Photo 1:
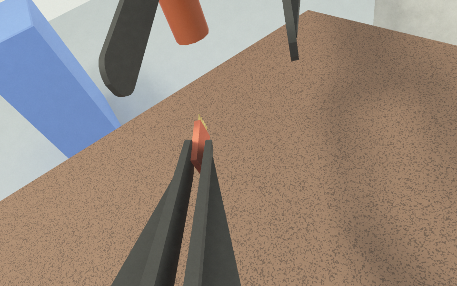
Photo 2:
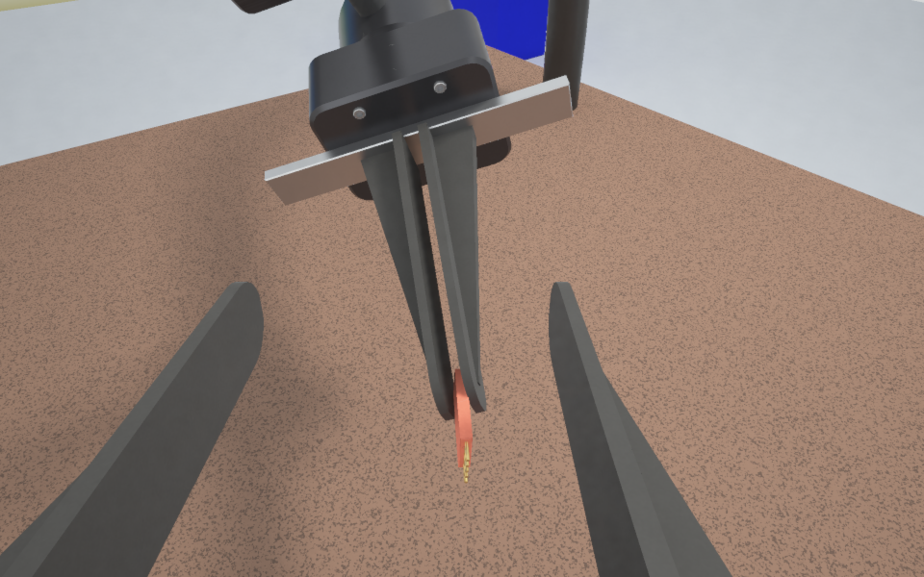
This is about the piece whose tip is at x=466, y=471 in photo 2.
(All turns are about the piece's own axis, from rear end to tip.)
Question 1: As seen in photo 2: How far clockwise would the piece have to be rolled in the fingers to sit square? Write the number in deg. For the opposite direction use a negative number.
-19
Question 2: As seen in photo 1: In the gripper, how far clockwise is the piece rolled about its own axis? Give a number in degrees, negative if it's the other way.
-19
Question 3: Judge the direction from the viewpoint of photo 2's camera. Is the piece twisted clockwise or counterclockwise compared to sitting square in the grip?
Clockwise
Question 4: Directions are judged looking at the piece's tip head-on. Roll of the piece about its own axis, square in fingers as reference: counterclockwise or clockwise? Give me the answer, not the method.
Clockwise
